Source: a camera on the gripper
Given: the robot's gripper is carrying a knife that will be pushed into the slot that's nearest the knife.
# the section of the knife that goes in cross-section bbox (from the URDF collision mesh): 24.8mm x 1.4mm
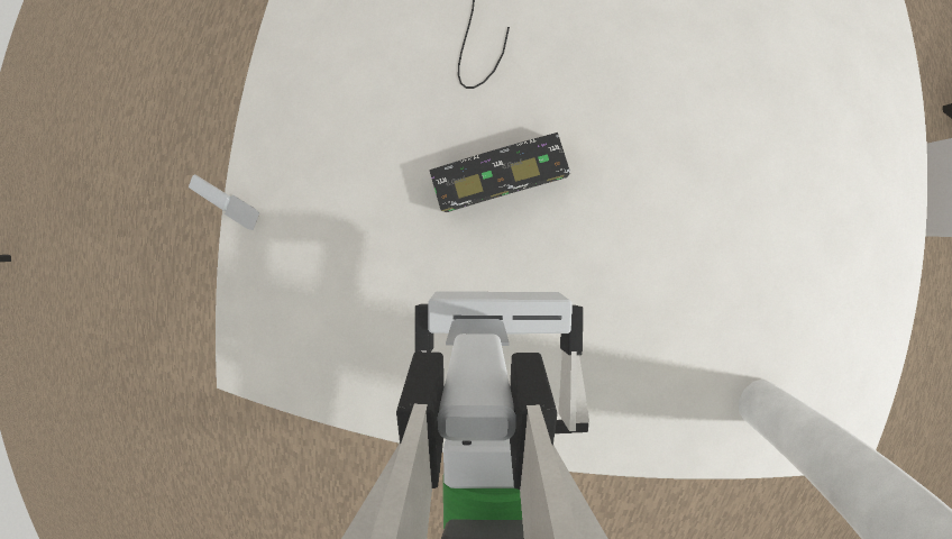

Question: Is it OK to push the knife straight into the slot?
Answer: Yes. It's lined up and straight, so slide it straight in.
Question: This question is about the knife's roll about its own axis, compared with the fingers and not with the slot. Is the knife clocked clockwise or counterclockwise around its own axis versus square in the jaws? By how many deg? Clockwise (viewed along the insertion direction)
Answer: 0°
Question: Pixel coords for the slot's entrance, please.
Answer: (477, 317)
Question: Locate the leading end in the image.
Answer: (477, 319)
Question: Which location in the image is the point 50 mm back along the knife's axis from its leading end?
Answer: (477, 345)
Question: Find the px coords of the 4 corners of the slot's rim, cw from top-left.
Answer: (452, 315), (502, 315), (502, 320), (452, 319)
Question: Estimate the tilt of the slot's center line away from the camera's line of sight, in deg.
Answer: 12°
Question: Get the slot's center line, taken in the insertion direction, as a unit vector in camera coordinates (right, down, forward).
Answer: [0.01, -0.08, 1.00]
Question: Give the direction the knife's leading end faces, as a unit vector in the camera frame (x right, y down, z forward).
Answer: [0.01, -0.08, 1.00]
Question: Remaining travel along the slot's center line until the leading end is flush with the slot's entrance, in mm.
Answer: Can't tell exactly when looking along the axis: roughly 0 to 20 mm. A side view would settle it.
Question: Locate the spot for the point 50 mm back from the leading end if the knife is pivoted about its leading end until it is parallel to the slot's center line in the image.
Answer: (477, 345)
